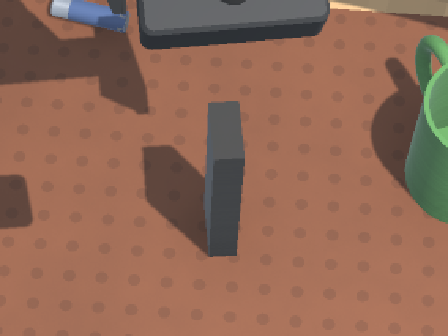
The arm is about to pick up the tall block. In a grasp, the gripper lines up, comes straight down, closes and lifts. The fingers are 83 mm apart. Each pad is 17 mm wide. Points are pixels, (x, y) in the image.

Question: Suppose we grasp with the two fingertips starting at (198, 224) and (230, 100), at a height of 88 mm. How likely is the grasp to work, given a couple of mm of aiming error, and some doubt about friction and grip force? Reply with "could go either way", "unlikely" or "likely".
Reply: likely
